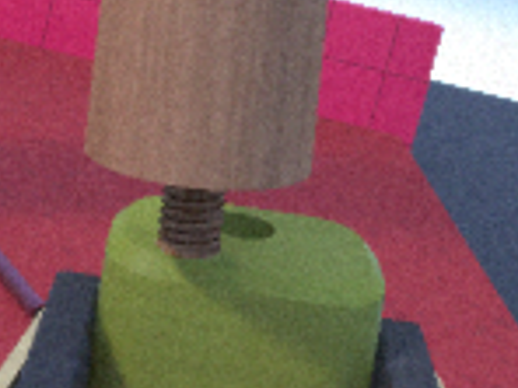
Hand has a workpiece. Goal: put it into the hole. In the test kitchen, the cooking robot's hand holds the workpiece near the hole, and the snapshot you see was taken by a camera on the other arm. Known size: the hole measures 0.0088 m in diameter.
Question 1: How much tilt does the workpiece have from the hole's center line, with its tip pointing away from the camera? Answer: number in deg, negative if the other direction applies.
-4

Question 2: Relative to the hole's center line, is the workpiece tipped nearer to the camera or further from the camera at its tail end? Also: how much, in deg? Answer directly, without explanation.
Further, 4°

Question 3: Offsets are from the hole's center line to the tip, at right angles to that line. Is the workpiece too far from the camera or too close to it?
Too close to the camera, by 15 mm.

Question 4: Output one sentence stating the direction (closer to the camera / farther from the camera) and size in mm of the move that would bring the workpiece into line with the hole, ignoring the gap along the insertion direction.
Move it 15 mm farther from the camera.

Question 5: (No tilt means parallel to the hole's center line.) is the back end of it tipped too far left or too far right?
left

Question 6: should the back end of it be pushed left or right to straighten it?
right

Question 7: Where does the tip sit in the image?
[188, 247]

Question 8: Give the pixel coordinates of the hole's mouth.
[243, 225]

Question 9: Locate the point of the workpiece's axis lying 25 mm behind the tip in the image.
[210, 40]

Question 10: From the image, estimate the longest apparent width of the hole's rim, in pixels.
65 px

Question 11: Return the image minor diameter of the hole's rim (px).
25 px

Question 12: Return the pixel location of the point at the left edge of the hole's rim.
[211, 220]

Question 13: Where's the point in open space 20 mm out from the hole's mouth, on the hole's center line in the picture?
[265, 82]

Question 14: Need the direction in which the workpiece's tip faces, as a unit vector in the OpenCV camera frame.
[-0.11, 0.99, 0.04]

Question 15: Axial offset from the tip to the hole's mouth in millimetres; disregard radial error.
2 mm

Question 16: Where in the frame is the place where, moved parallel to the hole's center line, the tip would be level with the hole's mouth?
[185, 266]

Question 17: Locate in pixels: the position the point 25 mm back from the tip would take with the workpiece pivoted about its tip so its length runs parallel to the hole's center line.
[219, 44]
